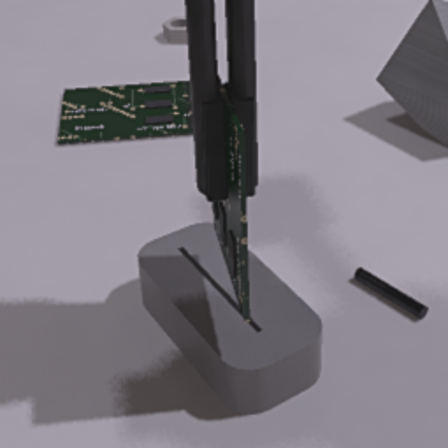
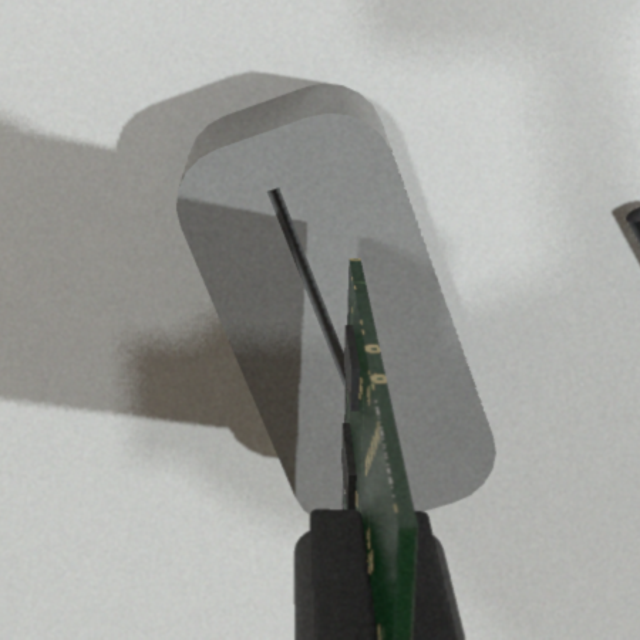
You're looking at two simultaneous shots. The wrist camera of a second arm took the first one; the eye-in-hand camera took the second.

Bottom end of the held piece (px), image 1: x=230, y=271
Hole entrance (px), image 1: x=217, y=286
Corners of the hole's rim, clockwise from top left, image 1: x=177, y=248, x=182, y=246, x=262, y=329, x=257, y=332
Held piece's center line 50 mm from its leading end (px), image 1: x=224, y=121
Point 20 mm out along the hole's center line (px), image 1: x=214, y=235
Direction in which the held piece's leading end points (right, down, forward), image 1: [0.01, 0.86, 0.51]
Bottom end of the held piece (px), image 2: x=350, y=412
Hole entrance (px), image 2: x=327, y=326
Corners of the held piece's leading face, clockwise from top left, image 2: x=348, y=260, x=360, y=260, x=351, y=552, x=340, y=552
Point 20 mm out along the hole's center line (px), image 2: x=332, y=397
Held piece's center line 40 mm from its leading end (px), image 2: x=376, y=610
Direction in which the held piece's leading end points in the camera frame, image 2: [0.04, -0.24, 0.97]
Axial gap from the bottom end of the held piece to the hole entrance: 12 mm
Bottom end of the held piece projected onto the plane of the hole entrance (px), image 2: x=345, y=370
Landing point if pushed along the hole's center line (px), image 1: x=231, y=301
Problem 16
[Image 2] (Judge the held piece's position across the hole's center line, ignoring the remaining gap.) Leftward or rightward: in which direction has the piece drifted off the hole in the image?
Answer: Rightward
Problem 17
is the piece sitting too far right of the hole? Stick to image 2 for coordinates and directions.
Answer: yes
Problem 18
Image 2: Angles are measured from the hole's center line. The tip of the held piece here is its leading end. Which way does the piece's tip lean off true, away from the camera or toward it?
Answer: Away
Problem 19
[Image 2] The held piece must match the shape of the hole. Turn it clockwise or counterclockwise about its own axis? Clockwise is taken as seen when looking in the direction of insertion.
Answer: Counterclockwise
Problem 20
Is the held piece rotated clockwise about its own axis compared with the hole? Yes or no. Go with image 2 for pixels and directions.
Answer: Yes
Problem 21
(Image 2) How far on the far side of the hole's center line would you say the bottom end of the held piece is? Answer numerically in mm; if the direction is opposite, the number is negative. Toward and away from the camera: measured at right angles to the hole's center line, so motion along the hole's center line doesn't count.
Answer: +8
